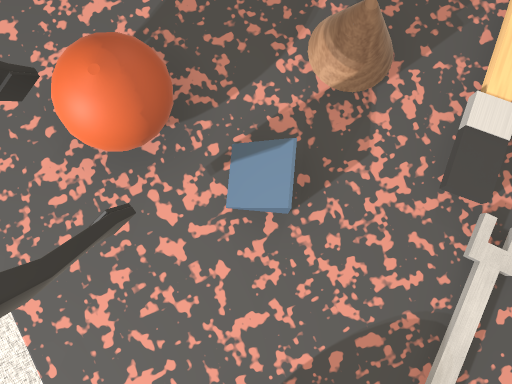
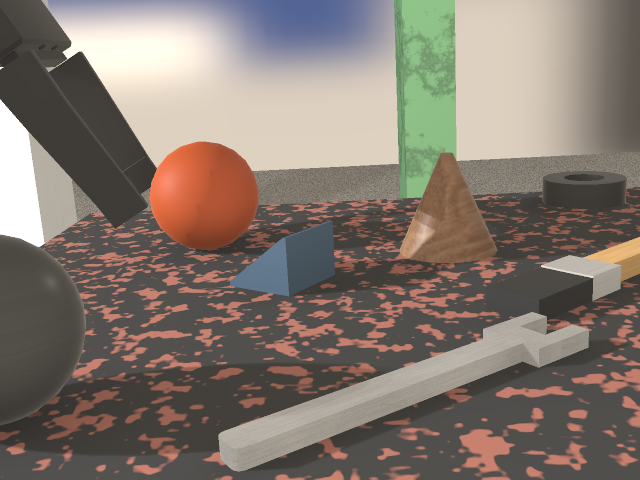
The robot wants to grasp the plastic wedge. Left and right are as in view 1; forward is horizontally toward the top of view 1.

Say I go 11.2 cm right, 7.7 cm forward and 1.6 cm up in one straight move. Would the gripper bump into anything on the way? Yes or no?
Yes
